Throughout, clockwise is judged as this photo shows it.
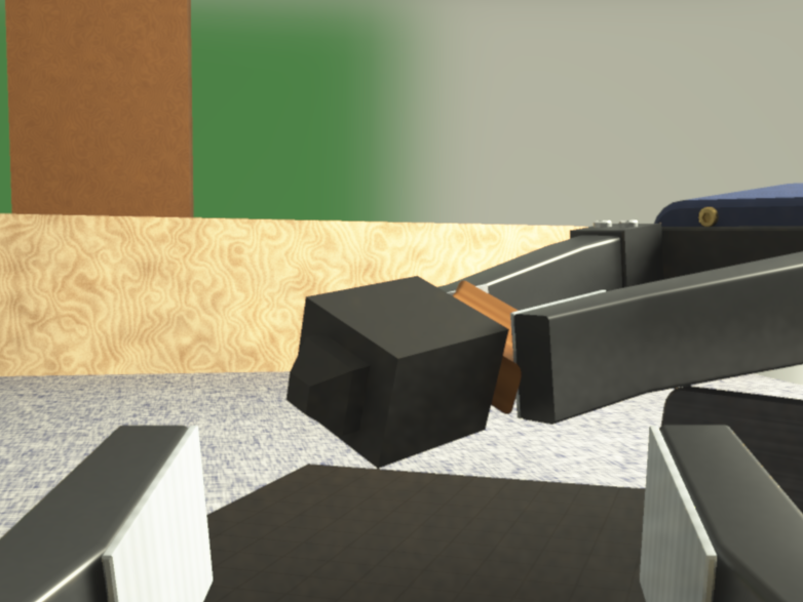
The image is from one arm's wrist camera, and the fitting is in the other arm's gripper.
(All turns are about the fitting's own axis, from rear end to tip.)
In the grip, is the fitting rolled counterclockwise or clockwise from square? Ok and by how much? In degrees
22° clockwise

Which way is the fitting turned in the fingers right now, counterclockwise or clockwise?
clockwise
